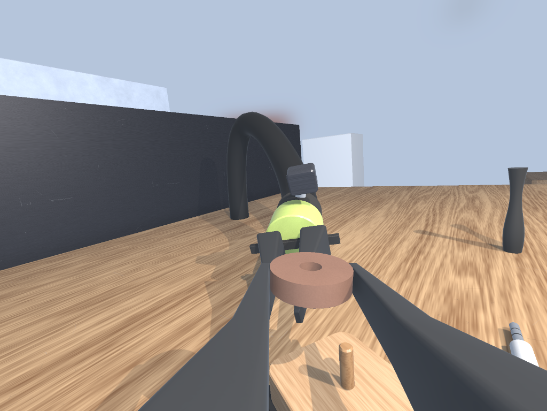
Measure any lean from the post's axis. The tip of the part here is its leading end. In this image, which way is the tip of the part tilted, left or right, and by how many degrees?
Left, 5 degrees

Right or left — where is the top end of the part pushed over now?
It is pushed over to the right.

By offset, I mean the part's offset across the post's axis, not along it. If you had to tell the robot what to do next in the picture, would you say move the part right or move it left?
I'd say move it right.

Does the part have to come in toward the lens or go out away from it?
out

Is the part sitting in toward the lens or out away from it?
in
